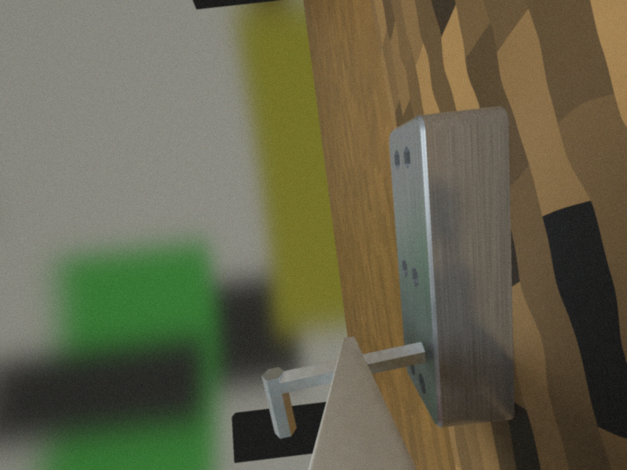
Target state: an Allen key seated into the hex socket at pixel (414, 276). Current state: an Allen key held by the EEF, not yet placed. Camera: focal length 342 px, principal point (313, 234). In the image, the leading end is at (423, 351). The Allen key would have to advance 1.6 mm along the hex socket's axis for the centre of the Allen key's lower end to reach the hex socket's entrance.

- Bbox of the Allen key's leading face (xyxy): [419, 343, 427, 360]
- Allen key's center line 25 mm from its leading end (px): (366, 364)
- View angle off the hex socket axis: 74°
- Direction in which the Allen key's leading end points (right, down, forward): [0.98, -0.19, 0.05]
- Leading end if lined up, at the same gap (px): (411, 277)
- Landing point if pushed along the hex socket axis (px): (426, 351)

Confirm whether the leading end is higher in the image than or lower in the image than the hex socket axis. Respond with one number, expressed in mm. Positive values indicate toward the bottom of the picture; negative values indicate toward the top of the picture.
31.6

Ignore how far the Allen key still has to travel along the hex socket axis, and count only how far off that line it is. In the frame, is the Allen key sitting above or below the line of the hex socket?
Below

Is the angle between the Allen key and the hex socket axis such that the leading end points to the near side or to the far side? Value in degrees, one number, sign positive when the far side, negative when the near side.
1

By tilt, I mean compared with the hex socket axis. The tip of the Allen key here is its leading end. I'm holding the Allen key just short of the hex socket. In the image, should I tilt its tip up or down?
Down

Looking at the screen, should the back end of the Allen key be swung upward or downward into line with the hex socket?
upward

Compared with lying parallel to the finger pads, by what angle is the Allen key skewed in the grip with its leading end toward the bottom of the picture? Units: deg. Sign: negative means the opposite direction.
-4
